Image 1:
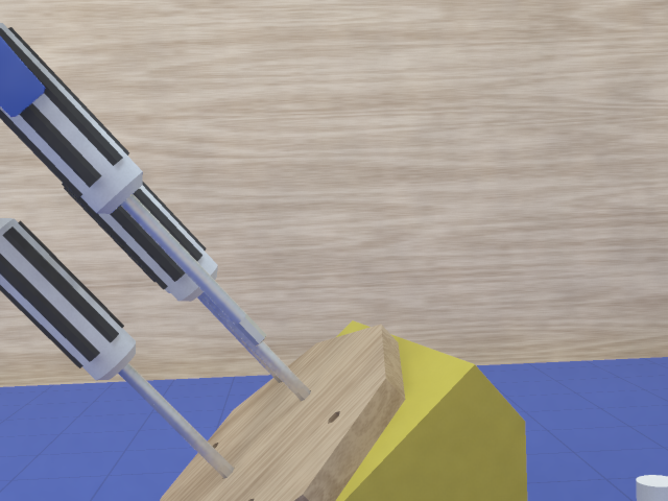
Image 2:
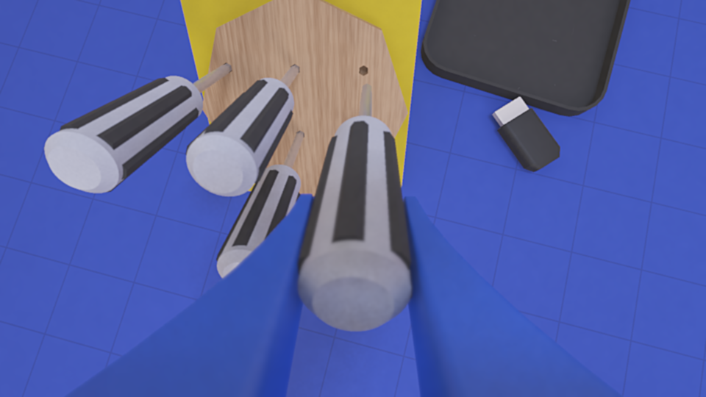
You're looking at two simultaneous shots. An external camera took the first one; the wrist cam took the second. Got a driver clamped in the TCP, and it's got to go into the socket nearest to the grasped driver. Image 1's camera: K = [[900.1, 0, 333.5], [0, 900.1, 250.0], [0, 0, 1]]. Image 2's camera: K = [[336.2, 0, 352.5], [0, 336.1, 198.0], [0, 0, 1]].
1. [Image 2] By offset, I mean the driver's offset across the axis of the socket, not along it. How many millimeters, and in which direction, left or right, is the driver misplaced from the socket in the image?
1.7 mm, right
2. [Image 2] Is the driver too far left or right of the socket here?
right
